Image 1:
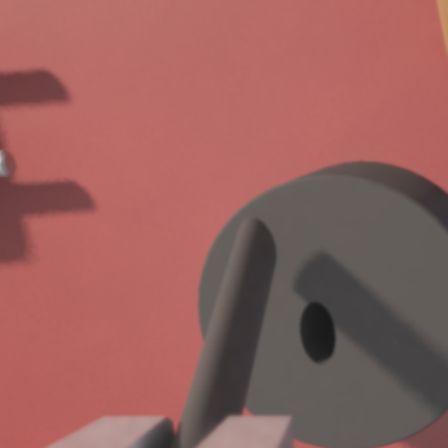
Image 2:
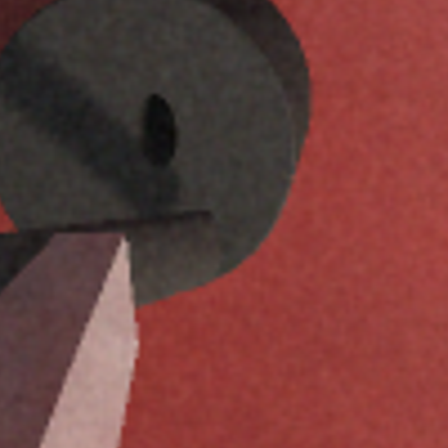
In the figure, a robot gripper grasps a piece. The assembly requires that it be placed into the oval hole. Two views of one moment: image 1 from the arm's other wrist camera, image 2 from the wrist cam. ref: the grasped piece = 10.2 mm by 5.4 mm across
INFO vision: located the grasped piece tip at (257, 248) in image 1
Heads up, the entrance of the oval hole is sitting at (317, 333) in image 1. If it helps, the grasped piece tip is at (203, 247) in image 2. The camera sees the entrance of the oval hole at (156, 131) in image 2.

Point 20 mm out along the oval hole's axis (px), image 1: (283, 373)
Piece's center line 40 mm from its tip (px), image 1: (211, 420)
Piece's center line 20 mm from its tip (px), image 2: (149, 259)
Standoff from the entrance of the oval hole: 5.4 mm
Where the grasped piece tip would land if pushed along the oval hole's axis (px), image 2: (210, 232)
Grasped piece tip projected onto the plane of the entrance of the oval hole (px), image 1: (268, 242)
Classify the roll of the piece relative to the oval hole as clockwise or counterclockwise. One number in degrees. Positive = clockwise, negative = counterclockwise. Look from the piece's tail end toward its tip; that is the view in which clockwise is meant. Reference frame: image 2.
+1.3
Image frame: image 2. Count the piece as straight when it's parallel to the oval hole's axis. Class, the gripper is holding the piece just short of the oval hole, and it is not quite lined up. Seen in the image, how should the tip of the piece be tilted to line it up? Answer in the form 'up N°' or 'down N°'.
up 18.5°
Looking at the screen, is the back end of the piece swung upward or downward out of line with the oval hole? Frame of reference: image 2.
upward
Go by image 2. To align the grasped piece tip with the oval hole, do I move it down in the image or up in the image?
Up
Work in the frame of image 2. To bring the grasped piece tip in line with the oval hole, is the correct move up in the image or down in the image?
Up
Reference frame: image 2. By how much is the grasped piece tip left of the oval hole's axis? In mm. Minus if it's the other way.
-6.6
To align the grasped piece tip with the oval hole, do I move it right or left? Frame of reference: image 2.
Left
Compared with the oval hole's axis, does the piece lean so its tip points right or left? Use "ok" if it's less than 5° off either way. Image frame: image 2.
Right
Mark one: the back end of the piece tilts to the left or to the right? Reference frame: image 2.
left
